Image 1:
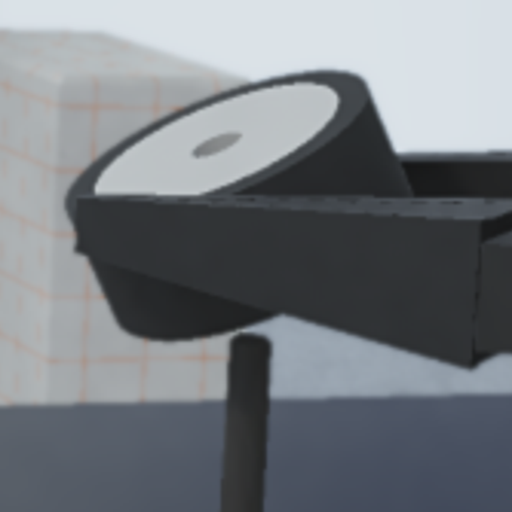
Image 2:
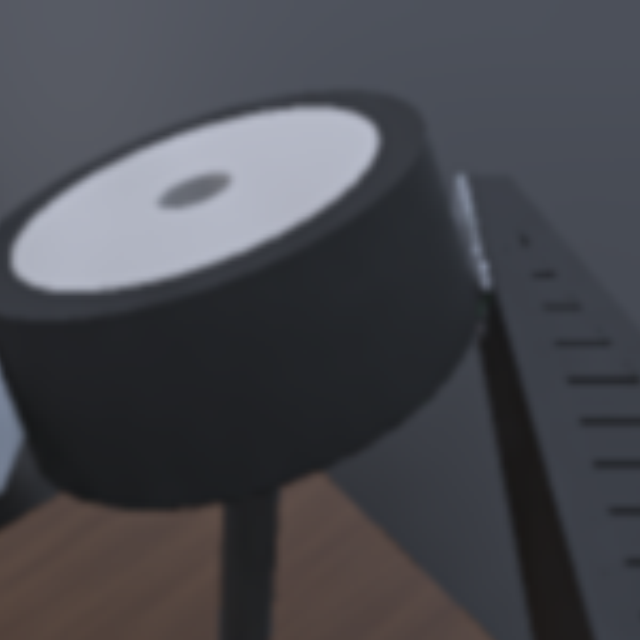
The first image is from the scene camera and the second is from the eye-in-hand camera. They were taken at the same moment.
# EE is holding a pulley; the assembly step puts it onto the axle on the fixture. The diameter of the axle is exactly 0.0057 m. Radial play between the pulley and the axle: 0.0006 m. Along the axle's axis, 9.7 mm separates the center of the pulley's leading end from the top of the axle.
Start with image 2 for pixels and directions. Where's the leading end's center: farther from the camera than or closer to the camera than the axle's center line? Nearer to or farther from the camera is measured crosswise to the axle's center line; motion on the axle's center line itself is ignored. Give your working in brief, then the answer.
Image 2: leading end at (256, 366), axle at (254, 424)
Image 1: leading end at (267, 263), axle at (251, 335)
Let g be the gap along the axis, d the offset away from image 2's camera, and s the offset to the right in image 2
s ≈ -0.1 mm
In image 2 it looks 5.0 mm out along the axis: 0.65 g + 0.76 d = 5.0
In image 1 it looks 9.4 mm out along the axis: 0.98 g + 0.07 d + 0.16 s = 9.4
Solving: g = 9.7 mm, d = -1.7 mm
Answer: closer

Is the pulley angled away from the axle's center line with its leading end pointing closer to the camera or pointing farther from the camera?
closer

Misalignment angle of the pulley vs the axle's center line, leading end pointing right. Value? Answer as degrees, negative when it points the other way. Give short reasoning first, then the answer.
Leading end at (256, 366)
10 mm back along its center line: (221, 267)
If it were straight, that would be at (260, 283)
The difference has a component of 40.2 px left
At about 11.49 px/mm, that's 40.2 / 11.49 = 3.5 mm
Its tail end leans asin(3.5 / 10) = 20° that way, so its leading end points right
Answer: 20
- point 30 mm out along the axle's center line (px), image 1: (263, 106)
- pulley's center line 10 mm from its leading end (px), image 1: (238, 196)
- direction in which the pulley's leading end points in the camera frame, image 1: [0.34, 0.84, 0.42]
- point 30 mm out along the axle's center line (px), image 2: (266, 177)
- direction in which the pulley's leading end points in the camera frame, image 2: [0.31, 0.93, 0.20]
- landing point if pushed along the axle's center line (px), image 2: (253, 439)
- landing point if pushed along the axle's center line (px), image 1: (263, 337)

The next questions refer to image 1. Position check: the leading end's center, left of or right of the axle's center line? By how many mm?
1.6 mm right

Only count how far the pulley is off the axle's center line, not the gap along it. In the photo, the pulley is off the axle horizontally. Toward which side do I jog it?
The left side
